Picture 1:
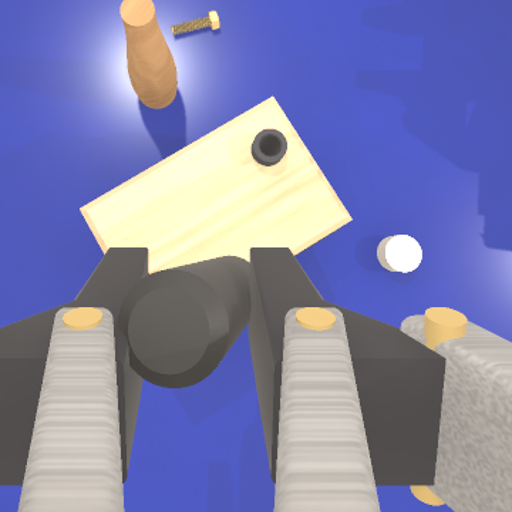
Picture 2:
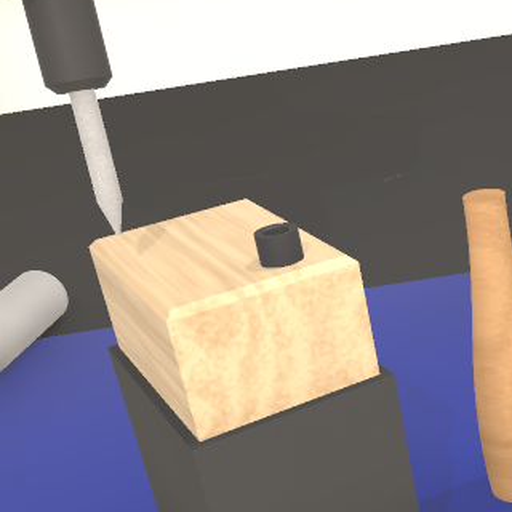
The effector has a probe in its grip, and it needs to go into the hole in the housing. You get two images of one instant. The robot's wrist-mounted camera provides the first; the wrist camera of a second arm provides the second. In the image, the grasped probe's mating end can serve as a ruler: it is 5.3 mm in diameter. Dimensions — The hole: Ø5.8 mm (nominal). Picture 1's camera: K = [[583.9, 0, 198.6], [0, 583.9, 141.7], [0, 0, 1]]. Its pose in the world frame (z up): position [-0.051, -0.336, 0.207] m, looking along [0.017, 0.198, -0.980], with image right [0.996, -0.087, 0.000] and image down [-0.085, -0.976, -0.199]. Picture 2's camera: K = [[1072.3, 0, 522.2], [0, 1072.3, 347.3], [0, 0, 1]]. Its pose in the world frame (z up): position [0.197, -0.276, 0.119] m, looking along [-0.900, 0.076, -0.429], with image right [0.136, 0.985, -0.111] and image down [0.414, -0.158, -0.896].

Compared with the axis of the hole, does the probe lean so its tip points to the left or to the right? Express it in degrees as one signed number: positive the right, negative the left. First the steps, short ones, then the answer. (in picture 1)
Tip at x=247, y=278
50 mm back along its center line: x=217, y=297
If it were straight, that would be at x=269, y=286
The difference has a component of 51.4 px to the left
At about 5.57 px/mm, that's 51.4 / 5.57 = 9.2 mm
Its upper end leans asin(9.2 / 50) = 11° that way, so its tip points to the right
Answer: 11
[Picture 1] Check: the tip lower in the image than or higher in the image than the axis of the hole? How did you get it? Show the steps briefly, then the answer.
Tip at x=247, y=278, hole at x=270, y=145
Gap along the axis ≈ 1.0 mm
Pushed straight in, it lands at x=246, y=278
Its miss has a component of 132.9 px toward the bottom of the picture
Scale that way ≈ 3.7 px/mm
Offset = 132.9 / 3.7 = 35.9 mm
Answer: lower
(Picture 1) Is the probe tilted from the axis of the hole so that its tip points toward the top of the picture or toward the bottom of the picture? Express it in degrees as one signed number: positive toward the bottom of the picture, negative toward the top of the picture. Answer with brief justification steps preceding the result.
Tip at x=247, y=278
50 mm back along its center line: x=217, y=297
If it were straight, that would be at x=269, y=286
The difference has a component of 11.4 px toward the bottom of the picture
At about 5.74 px/mm, that's 11.4 / 5.74 = 2.0 mm
Its upper end leans asin(2.0 / 50) = 2° that way, so its tip points toward the top of the picture
Answer: -2
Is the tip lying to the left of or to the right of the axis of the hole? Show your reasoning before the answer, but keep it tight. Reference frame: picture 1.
Tip at x=247, y=278, hole at x=270, y=145
Gap along the axis ≈ 1.0 mm
Pushed straight in, it lands at x=246, y=278
Its miss has a component of 26.3 px to the left
Scale that way ≈ 3.69 px/mm
Offset = 26.3 / 3.69 = 7.1 mm
Answer: left
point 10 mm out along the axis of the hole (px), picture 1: x=274, y=137
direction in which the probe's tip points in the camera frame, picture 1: [0.18, 0.16, 0.97]
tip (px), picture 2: x=118, y=235
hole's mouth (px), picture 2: x=275, y=230
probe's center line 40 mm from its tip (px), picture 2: x=70, y=49
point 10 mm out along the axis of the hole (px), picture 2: x=265, y=185
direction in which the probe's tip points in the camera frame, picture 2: [0.16, 0.95, 0.25]
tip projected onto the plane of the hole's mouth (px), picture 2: x=120, y=239
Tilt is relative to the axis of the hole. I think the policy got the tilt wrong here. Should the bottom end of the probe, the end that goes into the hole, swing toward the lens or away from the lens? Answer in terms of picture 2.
away
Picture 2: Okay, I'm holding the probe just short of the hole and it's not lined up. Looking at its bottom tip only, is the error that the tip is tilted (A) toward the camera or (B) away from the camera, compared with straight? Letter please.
A
